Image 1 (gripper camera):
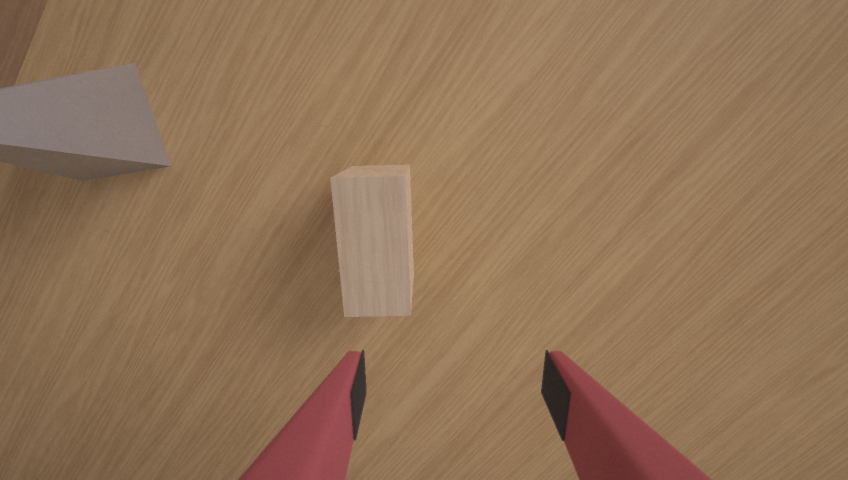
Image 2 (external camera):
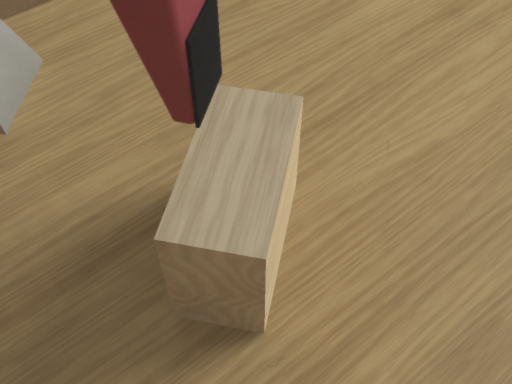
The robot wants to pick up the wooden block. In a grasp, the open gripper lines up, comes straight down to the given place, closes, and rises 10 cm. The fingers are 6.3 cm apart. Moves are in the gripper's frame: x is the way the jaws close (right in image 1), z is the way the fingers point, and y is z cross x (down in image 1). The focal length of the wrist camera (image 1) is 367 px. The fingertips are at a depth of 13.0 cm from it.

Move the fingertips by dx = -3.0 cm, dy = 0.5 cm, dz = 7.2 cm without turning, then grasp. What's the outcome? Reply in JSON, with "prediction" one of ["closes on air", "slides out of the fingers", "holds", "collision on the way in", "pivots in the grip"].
{"prediction": "holds"}
